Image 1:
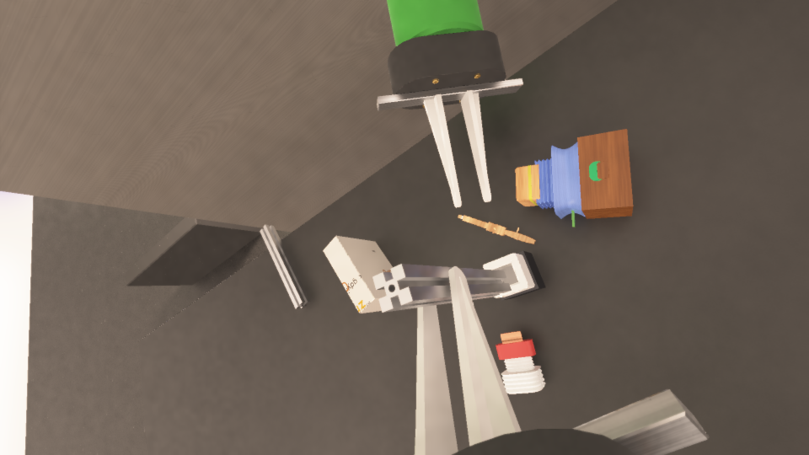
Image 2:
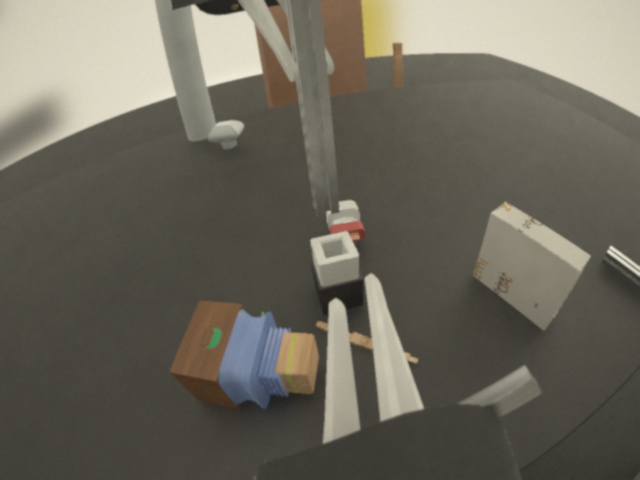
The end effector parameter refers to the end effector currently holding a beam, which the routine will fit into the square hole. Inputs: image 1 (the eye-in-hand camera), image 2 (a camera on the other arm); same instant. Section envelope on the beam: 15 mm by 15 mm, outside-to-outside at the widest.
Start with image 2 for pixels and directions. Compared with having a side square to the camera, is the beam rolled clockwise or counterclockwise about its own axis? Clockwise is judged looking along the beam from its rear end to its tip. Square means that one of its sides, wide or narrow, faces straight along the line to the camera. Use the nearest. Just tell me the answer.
Counterclockwise
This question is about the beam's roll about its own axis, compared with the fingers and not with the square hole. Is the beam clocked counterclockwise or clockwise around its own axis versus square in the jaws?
Clockwise
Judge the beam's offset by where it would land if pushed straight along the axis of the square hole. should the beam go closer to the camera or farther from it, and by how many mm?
closer to the camera, 6.7 mm
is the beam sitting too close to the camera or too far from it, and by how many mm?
too far from the camera, 6.7 mm
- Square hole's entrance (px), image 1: x=504, y=275
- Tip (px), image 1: x=498, y=283
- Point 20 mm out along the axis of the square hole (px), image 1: x=497, y=275
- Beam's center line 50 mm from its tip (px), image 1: x=473, y=284
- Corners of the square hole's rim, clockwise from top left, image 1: x=492, y=269, x=510, y=262, x=518, y=281, x=499, y=288
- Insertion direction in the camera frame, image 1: [0.53, 0.12, 0.84]
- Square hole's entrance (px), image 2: x=333, y=247
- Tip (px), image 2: x=326, y=208
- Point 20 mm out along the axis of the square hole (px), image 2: x=331, y=225
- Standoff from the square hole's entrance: 29.8 mm
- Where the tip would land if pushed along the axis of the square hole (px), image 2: x=329, y=241
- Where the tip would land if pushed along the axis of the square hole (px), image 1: x=509, y=283
